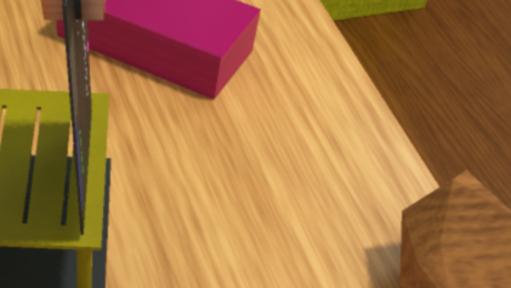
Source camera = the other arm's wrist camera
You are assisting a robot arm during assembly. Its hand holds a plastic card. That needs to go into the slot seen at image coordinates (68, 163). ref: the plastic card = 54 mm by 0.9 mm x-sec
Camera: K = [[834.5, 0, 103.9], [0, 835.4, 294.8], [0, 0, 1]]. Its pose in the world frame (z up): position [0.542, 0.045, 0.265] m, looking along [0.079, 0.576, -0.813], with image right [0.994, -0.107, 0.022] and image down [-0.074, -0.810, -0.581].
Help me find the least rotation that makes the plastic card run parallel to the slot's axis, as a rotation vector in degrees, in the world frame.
[-2, 3, 0]

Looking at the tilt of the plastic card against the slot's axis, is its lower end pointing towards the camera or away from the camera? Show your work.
Lower end at [86, 170]
50 mm back along its center line: [78, 50]
If it were straight, that would be at [87, 45]
The difference has a component of 4.7 px towards the camera
At about 2.29 px/mm, that's 4.7 / 2.29 = 2.1 mm
Its top leans asin(2.1 / 50) = 2° that way, so its lower end points away from the camera
Answer: Away

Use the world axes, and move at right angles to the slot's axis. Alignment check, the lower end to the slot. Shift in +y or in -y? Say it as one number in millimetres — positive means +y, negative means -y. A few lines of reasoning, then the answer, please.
Move right ≈ -5.9 mm, along [1.00, -0.08, 0.00]
Move away from the camera ≈ 6.9 mm, along [0.08, 1.00, 0.00]
y: -5.9 × -0.08 + 6.9 × 1.0 = 7.4 mm
Answer: 7.4

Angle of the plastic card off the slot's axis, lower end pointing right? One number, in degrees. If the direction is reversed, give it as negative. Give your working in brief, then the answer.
Lower end at [86, 170]
50 mm back along its center line: [78, 50]
If it were straight, that would be at [87, 45]
The difference has a component of 8.6 px left
At about 3.56 px/mm, that's 8.6 / 3.56 = 2.4 mm
Its top leans asin(2.4 / 50) = 3° that way, so its lower end points right
Answer: 3

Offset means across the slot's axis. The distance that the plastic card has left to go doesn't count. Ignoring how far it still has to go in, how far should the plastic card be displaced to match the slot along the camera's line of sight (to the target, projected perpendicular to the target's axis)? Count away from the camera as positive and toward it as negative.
+6.9 mm

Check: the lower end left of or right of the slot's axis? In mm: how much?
Right, 5.9 mm

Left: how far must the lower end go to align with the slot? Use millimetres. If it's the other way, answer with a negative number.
5.9

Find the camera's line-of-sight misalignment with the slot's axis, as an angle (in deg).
45 degrees

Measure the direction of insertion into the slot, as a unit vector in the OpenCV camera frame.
[-0.02, 0.58, 0.81]

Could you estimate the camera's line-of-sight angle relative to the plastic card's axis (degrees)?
42 degrees

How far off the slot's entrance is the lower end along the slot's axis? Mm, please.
3.8 mm

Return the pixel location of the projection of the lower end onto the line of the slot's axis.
[68, 155]

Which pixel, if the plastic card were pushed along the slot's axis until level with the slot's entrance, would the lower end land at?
[86, 178]
